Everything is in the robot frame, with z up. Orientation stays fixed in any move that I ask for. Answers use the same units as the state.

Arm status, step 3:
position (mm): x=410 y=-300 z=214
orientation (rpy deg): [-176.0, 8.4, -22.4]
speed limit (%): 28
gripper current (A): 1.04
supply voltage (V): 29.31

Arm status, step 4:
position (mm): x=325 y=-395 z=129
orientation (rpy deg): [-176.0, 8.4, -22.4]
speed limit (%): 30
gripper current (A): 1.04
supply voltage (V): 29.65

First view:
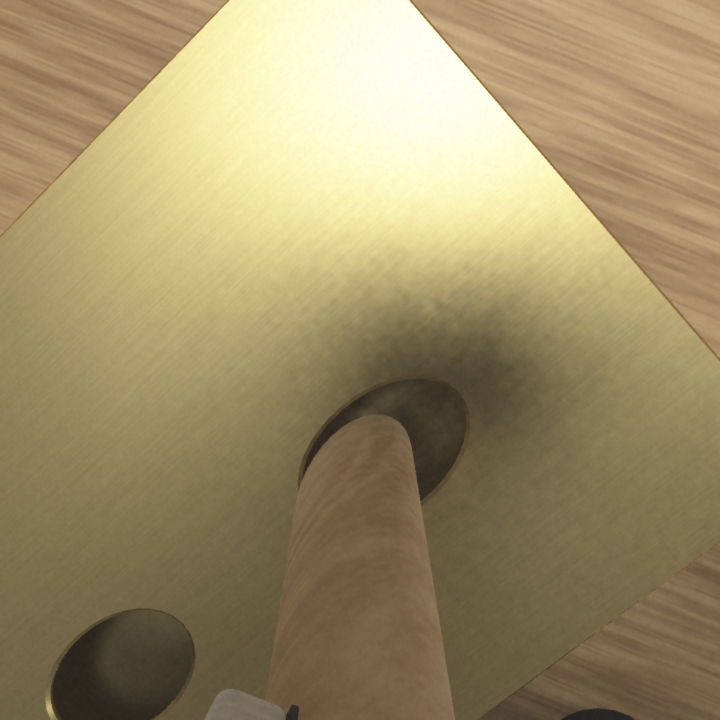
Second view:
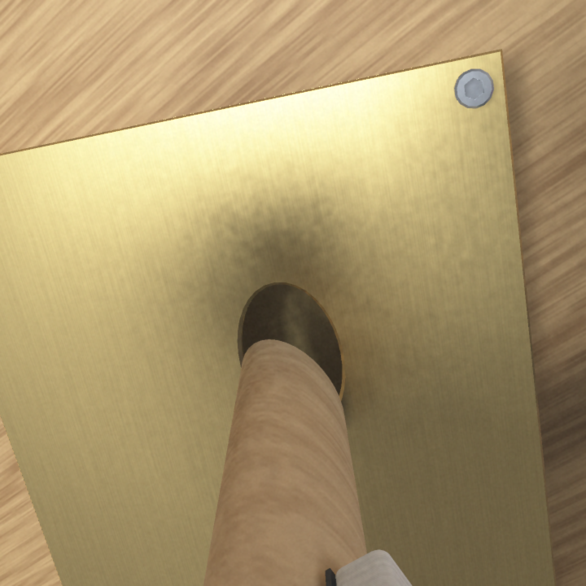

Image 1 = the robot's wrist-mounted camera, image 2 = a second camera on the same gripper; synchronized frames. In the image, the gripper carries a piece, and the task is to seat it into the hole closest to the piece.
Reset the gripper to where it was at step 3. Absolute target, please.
x=410 y=-300 z=214
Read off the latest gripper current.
1.04 A
